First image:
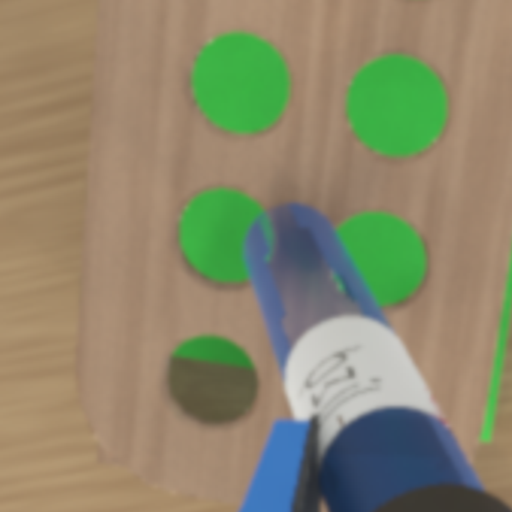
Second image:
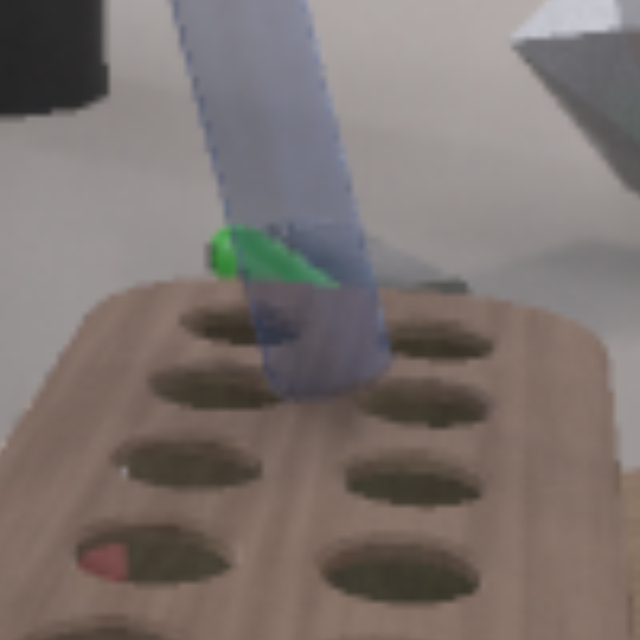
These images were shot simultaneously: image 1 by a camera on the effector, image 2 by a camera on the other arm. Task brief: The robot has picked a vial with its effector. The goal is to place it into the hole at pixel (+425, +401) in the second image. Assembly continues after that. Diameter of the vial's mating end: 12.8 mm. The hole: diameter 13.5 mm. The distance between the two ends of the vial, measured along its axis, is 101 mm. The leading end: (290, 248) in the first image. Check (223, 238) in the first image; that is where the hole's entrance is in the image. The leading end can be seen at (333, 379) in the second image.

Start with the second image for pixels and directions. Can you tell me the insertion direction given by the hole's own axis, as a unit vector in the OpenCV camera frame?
[-0.09, 0.97, 0.22]
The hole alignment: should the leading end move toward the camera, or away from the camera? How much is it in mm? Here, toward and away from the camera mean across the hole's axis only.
away, 0.2 mm
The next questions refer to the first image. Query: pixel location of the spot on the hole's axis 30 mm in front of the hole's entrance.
(166, 296)
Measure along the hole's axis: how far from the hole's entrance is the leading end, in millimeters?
1.8 mm
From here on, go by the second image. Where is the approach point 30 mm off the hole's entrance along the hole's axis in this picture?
(448, 116)
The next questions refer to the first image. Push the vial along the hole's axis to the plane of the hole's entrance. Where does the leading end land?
(293, 245)
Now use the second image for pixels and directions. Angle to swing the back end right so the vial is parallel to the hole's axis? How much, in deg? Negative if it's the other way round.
+17
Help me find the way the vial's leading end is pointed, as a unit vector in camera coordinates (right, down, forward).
[0.21, 0.95, 0.22]
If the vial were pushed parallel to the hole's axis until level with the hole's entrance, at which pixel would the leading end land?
(332, 396)
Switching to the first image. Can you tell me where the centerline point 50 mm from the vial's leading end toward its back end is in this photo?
(348, 376)
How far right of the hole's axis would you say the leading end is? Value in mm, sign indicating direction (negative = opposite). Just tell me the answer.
+9.5
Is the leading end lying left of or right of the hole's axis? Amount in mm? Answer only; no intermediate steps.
right, 9.5 mm
